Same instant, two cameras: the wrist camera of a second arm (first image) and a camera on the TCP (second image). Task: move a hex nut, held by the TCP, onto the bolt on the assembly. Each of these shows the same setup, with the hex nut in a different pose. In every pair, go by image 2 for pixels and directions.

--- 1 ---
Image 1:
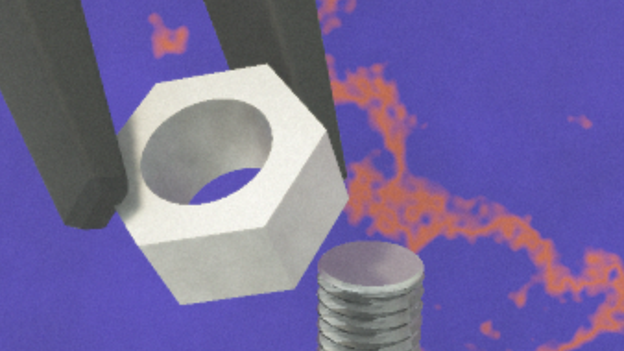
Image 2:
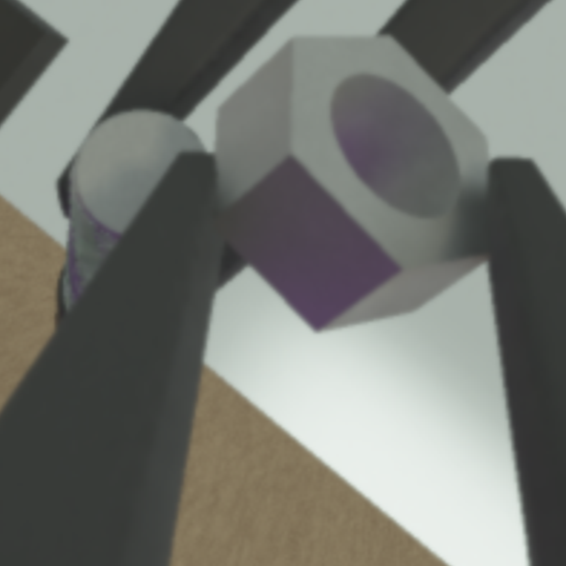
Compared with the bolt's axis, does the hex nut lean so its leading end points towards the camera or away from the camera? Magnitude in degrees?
Towards, 24.0 degrees

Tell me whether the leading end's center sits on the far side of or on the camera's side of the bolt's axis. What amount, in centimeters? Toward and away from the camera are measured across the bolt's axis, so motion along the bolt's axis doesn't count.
Camera's side, 0.1 cm

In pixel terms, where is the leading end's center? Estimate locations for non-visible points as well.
(314, 211)

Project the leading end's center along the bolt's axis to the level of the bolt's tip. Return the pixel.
(299, 237)

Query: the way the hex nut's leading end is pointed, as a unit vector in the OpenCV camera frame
[-0.61, 0.57, 0.56]

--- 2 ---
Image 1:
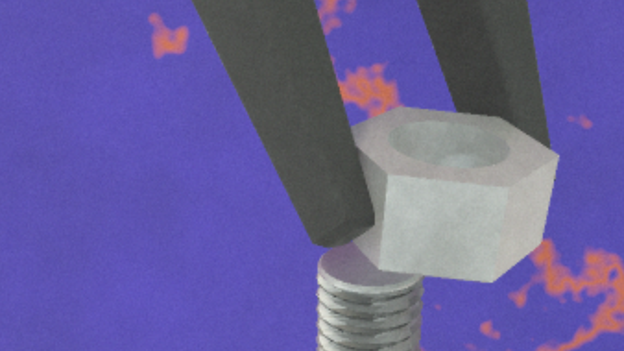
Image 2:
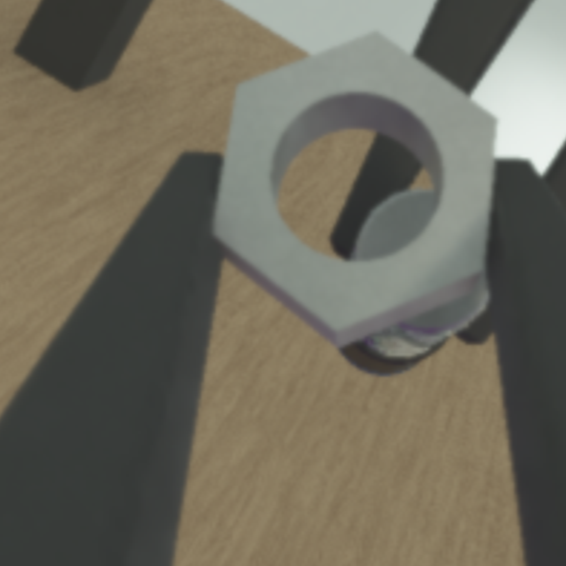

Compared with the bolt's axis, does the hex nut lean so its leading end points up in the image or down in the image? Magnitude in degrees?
Down, 3.5 degrees

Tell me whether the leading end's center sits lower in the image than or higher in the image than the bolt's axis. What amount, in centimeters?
Higher, 0.6 cm

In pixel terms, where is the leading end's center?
(356, 205)

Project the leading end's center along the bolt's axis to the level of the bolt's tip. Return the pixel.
(354, 212)

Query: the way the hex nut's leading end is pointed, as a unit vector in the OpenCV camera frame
[0.02, 0.35, 0.94]

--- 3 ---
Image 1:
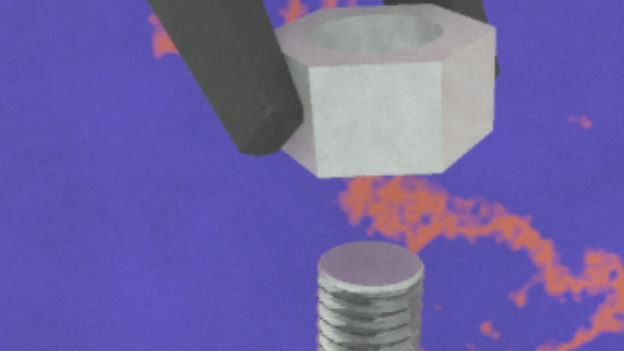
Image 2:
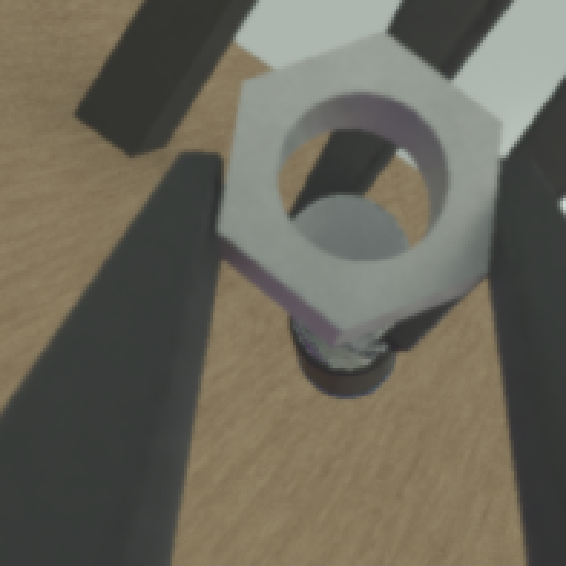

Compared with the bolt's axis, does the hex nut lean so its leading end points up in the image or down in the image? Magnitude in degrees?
Up, 0.1 degrees

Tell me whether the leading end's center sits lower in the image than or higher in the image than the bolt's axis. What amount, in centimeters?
Higher, 0.3 cm

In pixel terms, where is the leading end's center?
(350, 205)

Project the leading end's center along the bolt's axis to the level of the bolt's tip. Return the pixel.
(350, 241)

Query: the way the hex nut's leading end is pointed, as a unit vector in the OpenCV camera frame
[-0.07, 0.35, 0.94]
